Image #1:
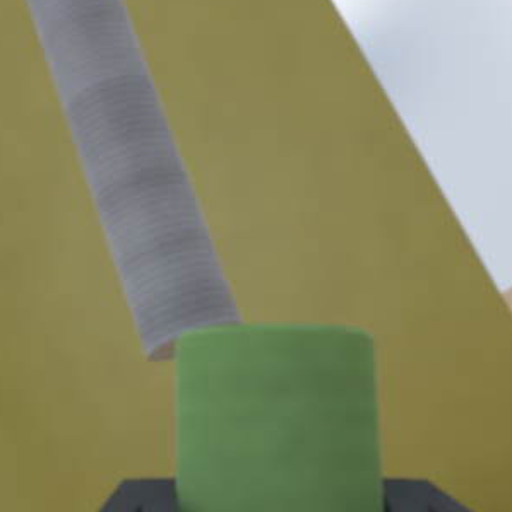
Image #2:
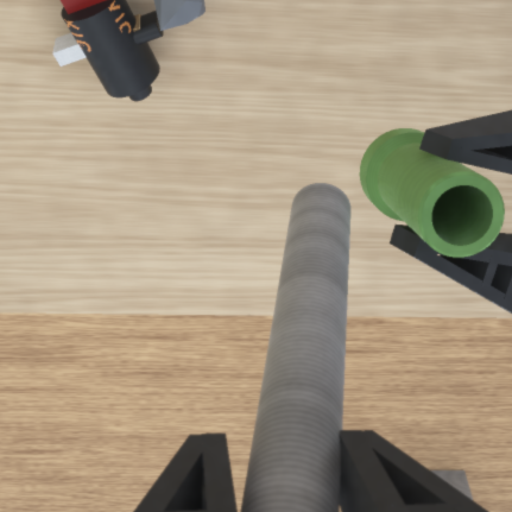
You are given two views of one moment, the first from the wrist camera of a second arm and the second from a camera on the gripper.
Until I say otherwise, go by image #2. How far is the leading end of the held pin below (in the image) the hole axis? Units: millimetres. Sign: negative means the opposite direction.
-1.5
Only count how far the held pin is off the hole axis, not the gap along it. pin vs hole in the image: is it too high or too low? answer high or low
high
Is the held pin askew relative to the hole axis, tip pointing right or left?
Right
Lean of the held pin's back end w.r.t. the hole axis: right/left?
Left
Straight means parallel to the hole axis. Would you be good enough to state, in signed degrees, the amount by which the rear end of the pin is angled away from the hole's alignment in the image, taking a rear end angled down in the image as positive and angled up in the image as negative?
+16°
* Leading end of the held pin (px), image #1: (195, 342)
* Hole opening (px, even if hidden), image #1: (274, 334)
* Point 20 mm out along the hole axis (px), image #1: (264, 21)
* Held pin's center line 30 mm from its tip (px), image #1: (77, 8)
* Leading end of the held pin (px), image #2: (321, 208)
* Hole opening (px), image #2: (462, 215)
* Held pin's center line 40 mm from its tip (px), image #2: (297, 434)
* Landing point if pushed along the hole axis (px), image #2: (319, 206)
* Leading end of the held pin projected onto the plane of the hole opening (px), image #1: (195, 361)
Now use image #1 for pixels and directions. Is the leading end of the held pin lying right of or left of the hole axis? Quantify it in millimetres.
Left, 5.2 mm
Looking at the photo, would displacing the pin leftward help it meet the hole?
No
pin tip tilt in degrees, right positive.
19
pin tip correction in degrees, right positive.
-19
